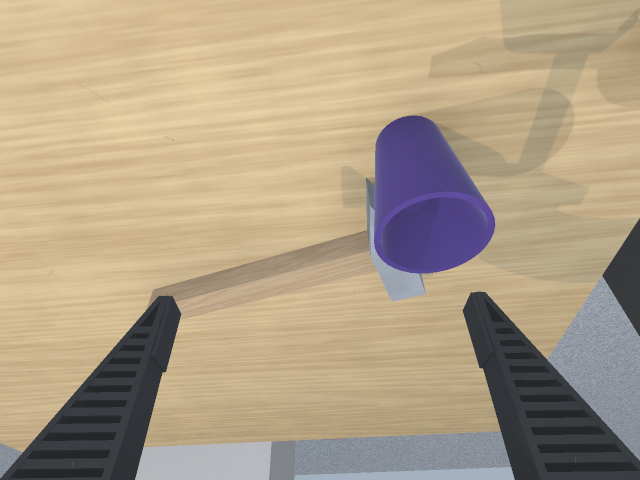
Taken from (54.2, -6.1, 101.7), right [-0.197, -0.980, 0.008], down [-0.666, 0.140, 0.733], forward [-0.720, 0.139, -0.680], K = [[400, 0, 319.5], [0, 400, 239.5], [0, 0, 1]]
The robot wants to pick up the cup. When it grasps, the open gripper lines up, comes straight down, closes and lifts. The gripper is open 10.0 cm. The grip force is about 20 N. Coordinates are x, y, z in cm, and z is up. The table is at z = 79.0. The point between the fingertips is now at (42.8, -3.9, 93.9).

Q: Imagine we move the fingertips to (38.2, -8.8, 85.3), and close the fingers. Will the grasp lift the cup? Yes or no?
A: Yes

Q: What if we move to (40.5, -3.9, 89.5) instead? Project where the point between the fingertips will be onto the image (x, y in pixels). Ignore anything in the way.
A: (330, 251)
